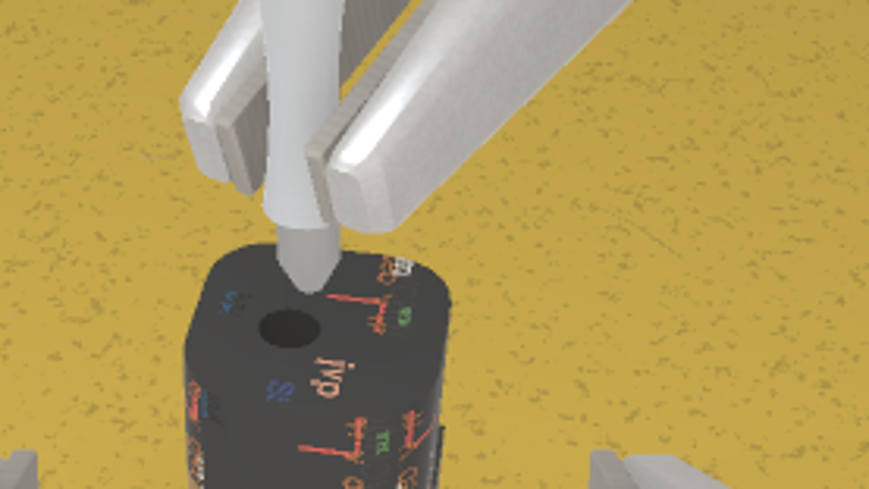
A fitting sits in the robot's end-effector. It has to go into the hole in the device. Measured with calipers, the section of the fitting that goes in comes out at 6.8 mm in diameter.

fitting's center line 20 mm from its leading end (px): x=304, y=127
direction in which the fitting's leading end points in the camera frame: [0.02, 0.75, 0.66]
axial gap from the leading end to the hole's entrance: 9.9 mm
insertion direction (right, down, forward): [-0.03, 0.73, 0.68]
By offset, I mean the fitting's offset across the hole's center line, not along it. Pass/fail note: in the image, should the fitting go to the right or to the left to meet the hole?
To the left
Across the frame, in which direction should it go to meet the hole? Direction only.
left
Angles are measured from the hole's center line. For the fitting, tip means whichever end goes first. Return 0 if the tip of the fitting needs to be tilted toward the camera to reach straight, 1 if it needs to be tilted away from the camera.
1
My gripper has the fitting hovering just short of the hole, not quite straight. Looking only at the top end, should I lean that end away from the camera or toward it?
Toward the camera.
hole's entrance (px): x=289, y=327
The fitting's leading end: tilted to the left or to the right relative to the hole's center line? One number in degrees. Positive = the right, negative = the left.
+3
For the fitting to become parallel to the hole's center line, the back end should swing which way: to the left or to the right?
right
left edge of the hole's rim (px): x=259, y=327
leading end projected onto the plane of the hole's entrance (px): x=307, y=352
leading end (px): x=309, y=284
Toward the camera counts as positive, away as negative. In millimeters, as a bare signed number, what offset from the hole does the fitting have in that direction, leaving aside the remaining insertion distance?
4.2
